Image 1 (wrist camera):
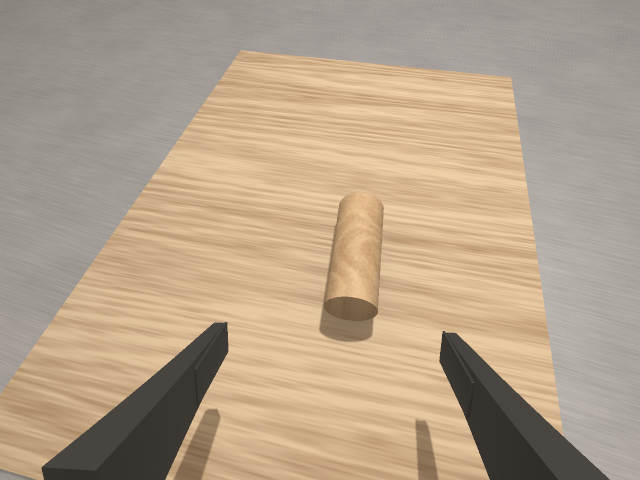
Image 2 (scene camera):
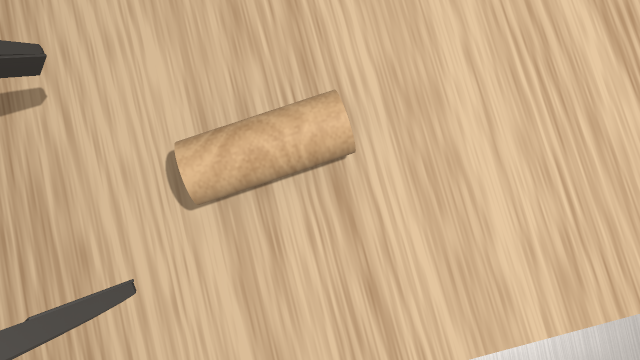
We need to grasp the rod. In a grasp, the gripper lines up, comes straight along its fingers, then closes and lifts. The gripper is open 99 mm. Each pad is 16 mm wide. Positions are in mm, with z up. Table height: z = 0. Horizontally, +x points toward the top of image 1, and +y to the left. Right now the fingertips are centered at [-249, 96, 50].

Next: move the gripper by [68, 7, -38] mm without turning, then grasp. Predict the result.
It's held firmly, and lifts cleanly.
